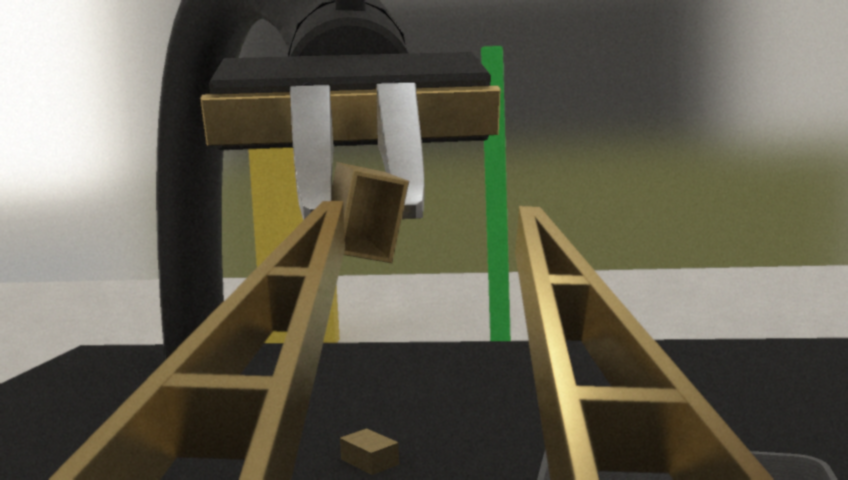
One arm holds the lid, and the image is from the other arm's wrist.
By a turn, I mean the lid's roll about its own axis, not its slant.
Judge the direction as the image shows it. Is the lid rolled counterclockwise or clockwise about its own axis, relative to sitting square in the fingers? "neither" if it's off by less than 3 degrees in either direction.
clockwise
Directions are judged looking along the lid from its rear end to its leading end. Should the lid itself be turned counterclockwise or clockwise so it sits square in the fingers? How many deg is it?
clockwise, 14 degrees
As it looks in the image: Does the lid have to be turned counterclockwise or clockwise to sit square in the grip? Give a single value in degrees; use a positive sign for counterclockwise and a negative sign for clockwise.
14
